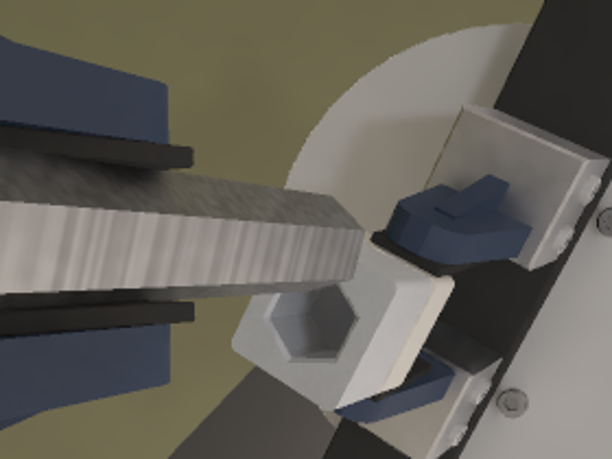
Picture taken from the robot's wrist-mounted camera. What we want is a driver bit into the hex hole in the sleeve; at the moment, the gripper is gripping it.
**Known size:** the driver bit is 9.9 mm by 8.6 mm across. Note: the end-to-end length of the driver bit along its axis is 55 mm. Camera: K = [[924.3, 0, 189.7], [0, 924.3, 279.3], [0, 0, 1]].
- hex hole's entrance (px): x=309, y=317
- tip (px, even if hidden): x=322, y=244
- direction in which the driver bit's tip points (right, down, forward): [0.53, -0.02, 0.85]
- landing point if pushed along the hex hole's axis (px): x=350, y=245
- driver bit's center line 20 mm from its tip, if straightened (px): x=227, y=240

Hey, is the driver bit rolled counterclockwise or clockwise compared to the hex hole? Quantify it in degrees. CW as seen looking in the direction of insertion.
13° counterclockwise

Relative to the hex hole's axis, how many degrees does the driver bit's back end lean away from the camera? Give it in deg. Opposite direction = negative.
1

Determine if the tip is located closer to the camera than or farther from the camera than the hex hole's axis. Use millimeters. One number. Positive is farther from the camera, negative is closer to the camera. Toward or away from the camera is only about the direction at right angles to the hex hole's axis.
-5.2

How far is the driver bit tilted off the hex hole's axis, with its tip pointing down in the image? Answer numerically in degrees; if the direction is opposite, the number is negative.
0
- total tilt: 1°
